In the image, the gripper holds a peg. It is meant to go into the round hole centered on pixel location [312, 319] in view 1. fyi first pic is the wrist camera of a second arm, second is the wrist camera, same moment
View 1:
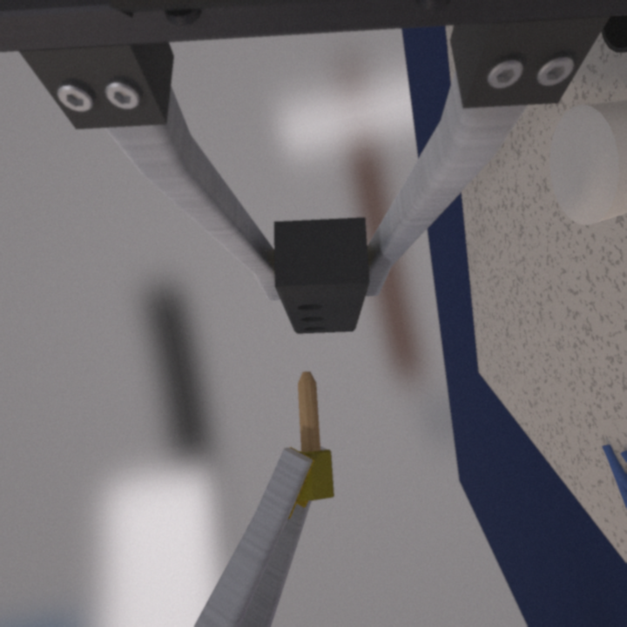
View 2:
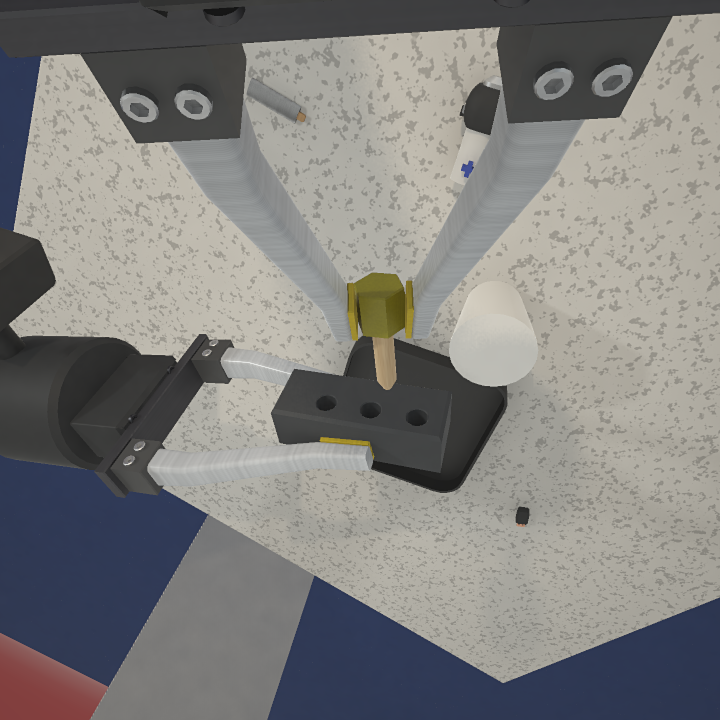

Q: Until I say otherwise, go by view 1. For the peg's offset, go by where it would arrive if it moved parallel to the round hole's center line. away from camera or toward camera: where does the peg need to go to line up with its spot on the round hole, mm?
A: toward camera, 8.9 mm

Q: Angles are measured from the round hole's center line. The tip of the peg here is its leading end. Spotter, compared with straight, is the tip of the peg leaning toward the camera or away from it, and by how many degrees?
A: Away from the camera, 2°

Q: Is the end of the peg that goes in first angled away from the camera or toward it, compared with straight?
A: away

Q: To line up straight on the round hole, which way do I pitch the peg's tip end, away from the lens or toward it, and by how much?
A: Toward the lens, 2°

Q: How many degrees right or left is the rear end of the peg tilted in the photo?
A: 2° right.

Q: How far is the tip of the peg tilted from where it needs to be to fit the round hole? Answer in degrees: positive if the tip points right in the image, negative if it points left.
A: -2°

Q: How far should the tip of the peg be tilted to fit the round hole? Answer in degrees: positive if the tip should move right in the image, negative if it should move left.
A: +2°

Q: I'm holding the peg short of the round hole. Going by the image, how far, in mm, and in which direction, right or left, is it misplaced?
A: 3.1 mm, left

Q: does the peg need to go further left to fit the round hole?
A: no
